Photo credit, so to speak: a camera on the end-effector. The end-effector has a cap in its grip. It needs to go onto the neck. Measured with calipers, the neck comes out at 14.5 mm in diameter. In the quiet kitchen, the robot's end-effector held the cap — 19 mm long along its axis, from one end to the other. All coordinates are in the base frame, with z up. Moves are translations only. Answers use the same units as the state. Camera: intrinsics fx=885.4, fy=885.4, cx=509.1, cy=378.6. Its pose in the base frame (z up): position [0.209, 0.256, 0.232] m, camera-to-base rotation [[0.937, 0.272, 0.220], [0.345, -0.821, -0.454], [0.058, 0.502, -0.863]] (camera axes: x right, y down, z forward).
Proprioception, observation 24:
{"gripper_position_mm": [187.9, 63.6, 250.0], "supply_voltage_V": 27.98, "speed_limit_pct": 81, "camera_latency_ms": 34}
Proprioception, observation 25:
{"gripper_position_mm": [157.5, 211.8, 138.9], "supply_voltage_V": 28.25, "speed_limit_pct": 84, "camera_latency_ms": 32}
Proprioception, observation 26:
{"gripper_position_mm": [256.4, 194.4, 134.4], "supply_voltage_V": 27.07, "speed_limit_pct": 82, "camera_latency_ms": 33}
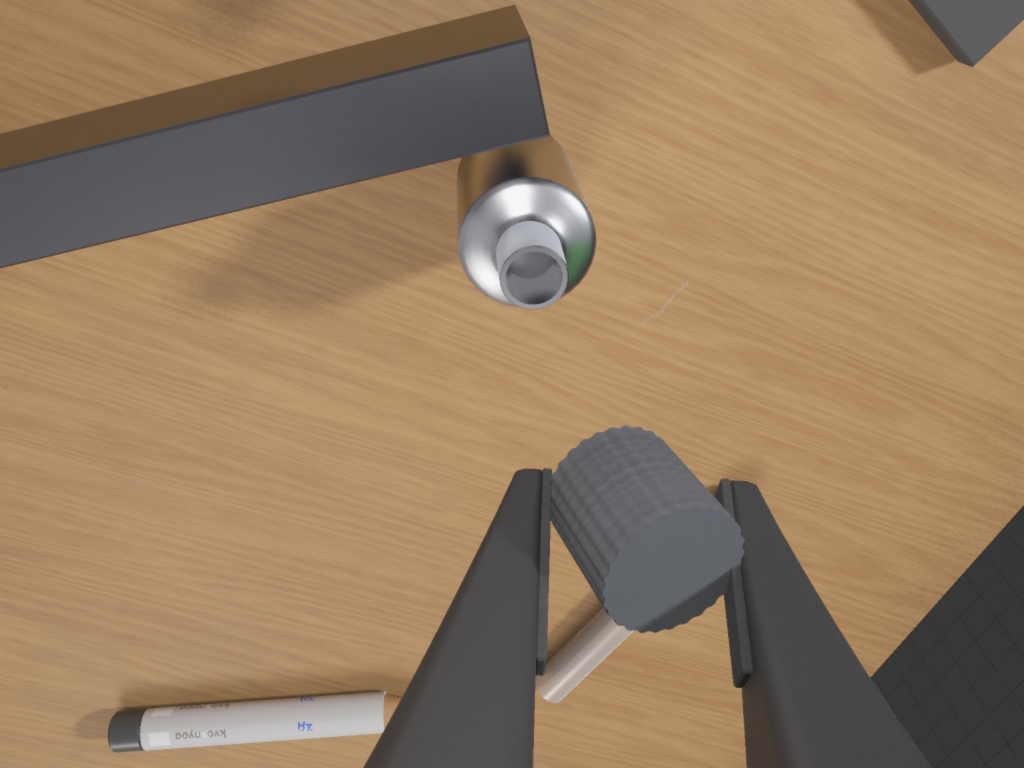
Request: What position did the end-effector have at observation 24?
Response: [187.9, 63.6, 250.0]

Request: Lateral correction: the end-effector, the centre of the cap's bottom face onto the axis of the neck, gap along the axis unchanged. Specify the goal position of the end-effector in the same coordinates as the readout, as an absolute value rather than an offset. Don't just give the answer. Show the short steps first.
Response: Now at [256.4, 194.4, 134.4]
Move by [-5.2, -0.5, 0.0]
x: 256.4 - 5.2 = 251.2
y: 194.4 - 0.5 = 193.9
z: 134.4 + 0.0 = 134.4
Final answer: [251.2, 193.9, 134.4]
